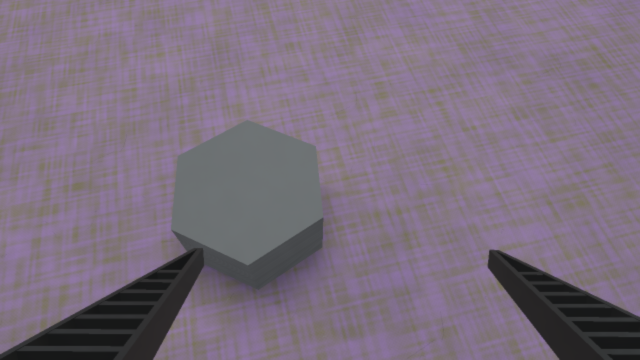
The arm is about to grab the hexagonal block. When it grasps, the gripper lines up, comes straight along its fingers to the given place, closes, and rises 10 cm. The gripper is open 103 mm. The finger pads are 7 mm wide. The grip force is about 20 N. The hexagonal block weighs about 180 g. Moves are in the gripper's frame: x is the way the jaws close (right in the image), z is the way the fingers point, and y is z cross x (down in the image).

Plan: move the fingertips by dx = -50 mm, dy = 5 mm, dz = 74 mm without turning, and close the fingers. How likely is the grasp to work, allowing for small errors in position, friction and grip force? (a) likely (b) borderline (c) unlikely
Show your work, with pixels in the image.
Open fingertips: (146, 205) and (340, 206)
Their height above the table: 31 mm
Way in: clear.
The fingers overlap it by 17 mm from their tips.
Width at the pads: 75 mm
Once gripped, the pads press on it head-on.
Weight: about 180 g
Center of mass: (252, 203)
The pads can hold that.
Answer: a

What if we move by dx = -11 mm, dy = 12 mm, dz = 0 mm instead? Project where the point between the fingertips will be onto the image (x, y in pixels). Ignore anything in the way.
(315, 287)

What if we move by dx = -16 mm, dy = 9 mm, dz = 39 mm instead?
(304, 237)

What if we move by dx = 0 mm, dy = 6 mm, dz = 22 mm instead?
(342, 249)

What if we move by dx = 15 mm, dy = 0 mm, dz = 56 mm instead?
(370, 208)

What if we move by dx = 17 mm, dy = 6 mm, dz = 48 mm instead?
(375, 226)
